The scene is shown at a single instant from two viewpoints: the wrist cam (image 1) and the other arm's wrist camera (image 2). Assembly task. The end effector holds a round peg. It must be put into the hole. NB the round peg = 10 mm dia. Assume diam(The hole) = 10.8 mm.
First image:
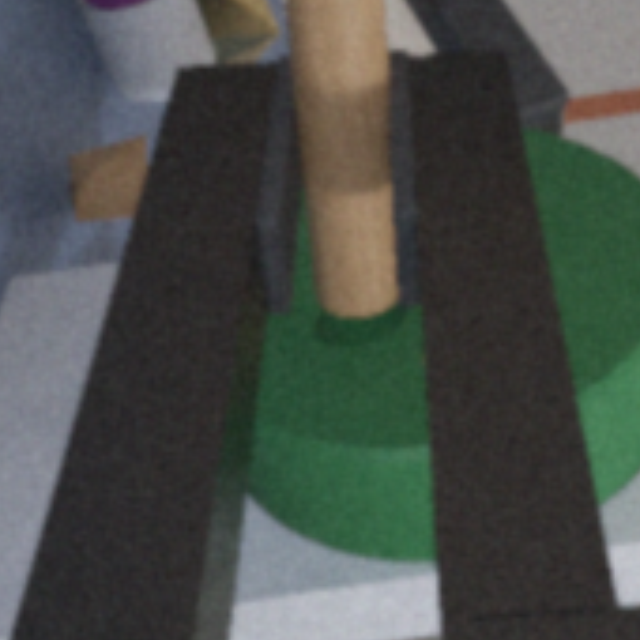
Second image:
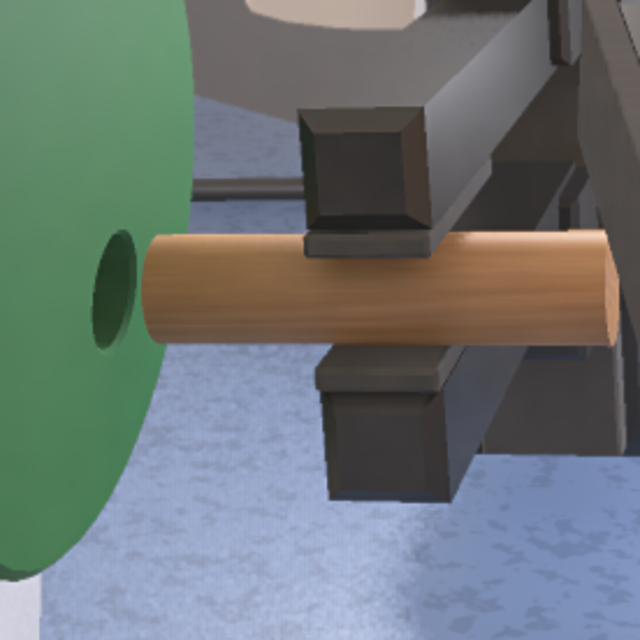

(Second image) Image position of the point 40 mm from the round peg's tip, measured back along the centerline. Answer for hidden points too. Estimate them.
[592, 288]
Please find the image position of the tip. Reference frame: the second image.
[160, 289]
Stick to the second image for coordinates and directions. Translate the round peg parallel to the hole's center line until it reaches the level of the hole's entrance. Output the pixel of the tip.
[117, 284]
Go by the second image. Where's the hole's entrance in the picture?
[115, 292]
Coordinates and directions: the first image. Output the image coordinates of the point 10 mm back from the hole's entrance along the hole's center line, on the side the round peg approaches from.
[343, 246]
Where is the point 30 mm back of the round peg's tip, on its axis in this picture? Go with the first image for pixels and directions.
[339, 63]
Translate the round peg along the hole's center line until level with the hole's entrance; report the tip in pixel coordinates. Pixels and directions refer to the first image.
[365, 314]
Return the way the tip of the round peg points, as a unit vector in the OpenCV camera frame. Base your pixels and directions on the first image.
[0.01, 0.86, 0.51]
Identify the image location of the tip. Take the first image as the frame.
[358, 287]
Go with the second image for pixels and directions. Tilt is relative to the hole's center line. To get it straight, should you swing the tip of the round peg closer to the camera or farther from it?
closer
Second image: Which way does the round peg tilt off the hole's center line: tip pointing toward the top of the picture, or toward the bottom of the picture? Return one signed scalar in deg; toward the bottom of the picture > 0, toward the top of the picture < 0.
6.5
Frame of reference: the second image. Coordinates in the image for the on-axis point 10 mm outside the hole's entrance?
[218, 304]
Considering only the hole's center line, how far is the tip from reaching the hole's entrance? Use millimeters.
4.2 mm
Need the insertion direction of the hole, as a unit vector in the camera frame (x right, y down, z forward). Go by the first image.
[0.13, 0.84, 0.52]
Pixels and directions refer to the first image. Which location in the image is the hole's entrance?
[359, 312]
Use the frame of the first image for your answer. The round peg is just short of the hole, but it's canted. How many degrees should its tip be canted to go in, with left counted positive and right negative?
-6.8°
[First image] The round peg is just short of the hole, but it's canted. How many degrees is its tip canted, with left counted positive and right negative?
+6.8°
